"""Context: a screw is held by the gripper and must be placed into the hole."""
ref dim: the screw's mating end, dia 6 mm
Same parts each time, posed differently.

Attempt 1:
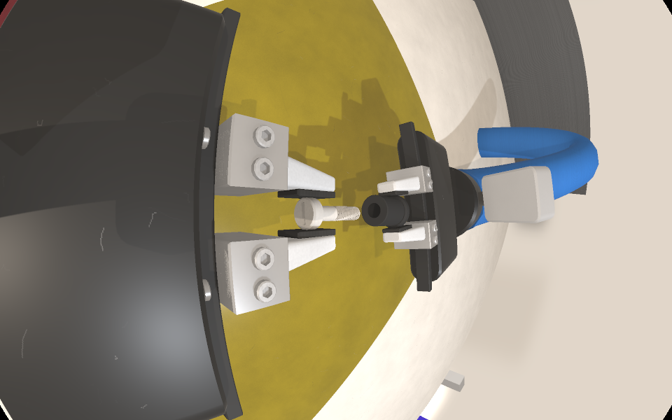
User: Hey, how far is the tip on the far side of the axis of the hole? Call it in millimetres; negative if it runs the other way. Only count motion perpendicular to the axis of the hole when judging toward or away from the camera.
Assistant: -1

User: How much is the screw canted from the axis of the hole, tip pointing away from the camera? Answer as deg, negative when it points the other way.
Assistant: 0

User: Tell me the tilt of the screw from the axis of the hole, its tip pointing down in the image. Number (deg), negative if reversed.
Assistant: -1

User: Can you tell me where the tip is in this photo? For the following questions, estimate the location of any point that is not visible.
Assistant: (354, 213)

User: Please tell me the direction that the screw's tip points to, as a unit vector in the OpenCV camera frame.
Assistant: [0.65, 0.01, 0.76]

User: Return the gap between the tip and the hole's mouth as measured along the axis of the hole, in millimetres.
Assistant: 17 mm

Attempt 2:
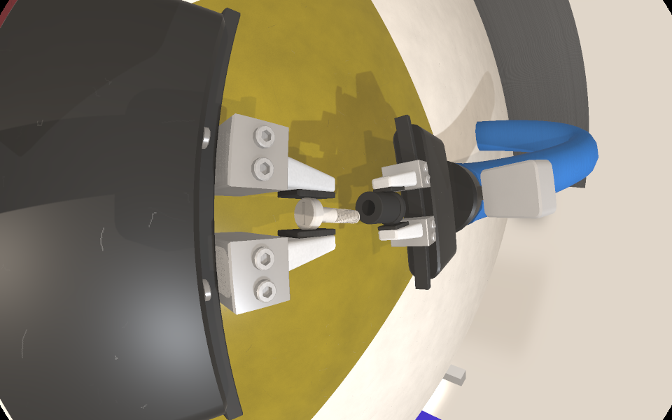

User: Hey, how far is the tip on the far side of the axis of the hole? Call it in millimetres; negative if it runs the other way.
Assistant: 0

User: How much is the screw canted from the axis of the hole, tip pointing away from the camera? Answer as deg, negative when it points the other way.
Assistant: 0

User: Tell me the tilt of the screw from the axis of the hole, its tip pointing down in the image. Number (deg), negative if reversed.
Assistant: 3

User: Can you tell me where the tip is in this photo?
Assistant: (354, 216)

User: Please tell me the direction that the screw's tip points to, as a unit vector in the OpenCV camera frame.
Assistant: [0.65, 0.06, 0.76]

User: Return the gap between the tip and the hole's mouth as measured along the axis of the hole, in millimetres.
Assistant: 11 mm

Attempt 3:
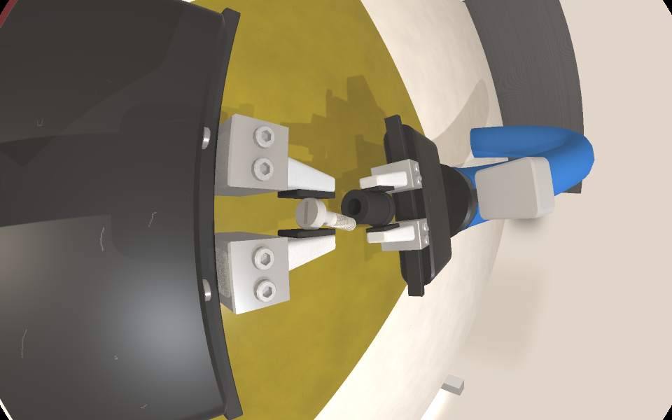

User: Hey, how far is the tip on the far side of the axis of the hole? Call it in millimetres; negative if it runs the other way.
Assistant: 1

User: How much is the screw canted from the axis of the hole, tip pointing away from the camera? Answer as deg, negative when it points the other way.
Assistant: 5

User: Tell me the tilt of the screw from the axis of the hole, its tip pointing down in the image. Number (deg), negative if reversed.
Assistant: 8

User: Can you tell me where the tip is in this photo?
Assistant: (350, 224)

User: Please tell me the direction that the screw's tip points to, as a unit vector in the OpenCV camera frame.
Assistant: [0.55, 0.18, 0.81]

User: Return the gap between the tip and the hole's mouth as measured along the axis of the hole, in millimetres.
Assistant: 1 mm

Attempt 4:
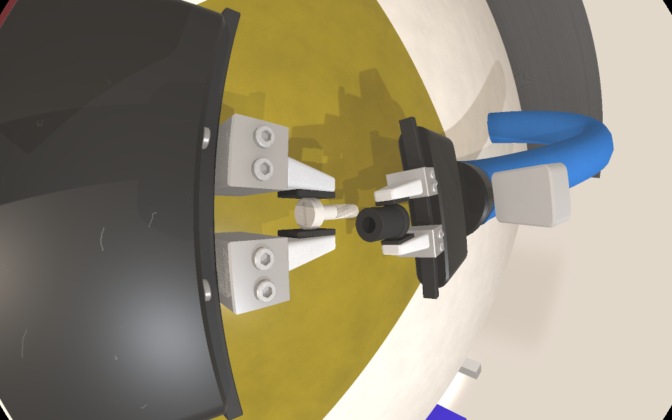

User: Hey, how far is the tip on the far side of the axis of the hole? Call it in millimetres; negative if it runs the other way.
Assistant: 3

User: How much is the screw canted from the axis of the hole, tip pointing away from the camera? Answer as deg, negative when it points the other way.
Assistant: 6

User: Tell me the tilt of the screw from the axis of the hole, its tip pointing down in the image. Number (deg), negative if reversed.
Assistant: 0

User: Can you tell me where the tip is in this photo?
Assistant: (353, 210)

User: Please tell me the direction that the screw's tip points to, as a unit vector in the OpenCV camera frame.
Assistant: [0.62, -0.03, 0.79]

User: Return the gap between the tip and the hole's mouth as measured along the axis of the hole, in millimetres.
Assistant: 6 mm

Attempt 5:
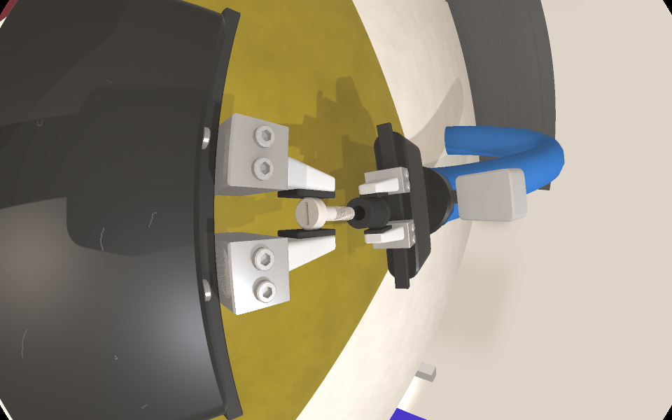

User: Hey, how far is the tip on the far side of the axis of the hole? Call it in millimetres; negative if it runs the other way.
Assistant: -2

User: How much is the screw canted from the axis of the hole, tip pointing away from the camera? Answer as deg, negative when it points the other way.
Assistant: 0

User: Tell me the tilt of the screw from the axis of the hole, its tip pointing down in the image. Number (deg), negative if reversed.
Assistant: 0

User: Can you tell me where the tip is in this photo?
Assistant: (349, 213)

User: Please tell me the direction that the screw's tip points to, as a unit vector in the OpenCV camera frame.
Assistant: [0.53, 0.01, 0.85]

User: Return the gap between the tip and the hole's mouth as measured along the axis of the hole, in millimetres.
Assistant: 14 mm

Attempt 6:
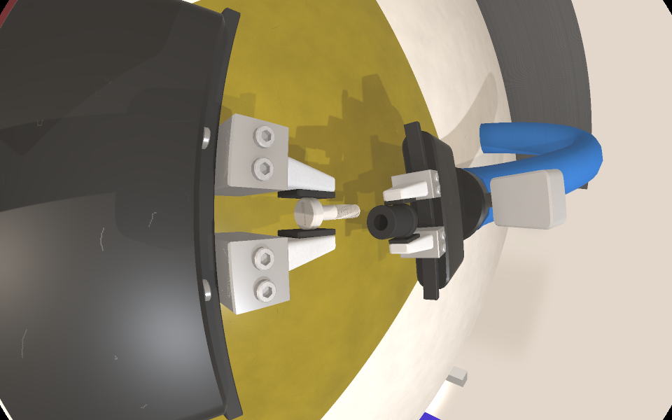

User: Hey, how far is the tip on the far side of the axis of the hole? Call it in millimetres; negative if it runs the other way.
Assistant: 7

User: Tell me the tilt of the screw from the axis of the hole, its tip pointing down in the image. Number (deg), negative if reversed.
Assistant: -2

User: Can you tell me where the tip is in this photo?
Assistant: (354, 210)

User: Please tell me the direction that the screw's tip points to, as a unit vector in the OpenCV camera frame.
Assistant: [0.65, -0.03, 0.76]

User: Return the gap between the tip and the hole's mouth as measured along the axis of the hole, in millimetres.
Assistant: 10 mm

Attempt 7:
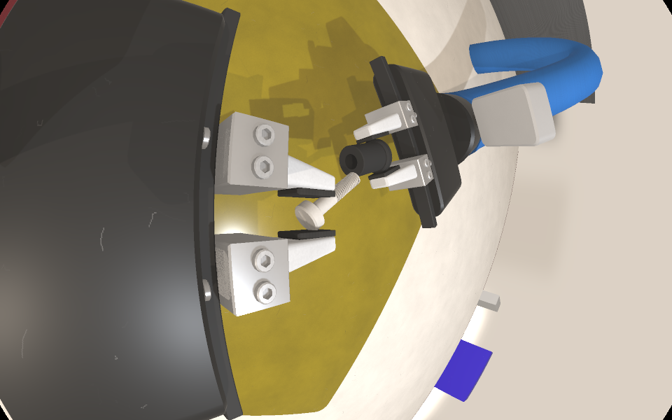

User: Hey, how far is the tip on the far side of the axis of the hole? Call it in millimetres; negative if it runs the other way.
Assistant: -8

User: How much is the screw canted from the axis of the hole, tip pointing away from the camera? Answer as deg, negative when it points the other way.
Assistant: -6

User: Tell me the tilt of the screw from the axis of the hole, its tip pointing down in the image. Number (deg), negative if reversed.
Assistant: -17

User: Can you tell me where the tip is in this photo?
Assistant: (354, 177)

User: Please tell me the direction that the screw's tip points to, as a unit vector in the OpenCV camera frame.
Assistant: [0.63, -0.57, 0.52]

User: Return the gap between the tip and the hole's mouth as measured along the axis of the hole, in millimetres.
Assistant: 10 mm

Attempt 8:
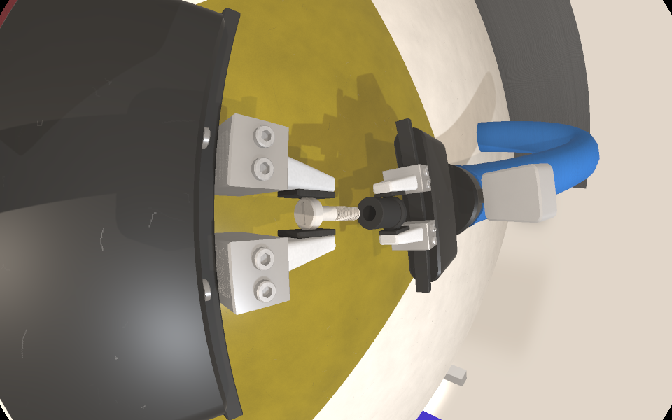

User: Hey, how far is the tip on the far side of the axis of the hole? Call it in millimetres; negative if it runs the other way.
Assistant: 0

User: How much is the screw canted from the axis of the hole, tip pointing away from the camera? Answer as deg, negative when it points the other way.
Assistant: 0

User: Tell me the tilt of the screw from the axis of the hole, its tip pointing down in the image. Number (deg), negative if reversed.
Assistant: 0

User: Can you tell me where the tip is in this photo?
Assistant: (354, 213)

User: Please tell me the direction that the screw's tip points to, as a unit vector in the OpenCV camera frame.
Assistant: [0.65, 0.01, 0.76]

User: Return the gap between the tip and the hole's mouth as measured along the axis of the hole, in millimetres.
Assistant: 12 mm
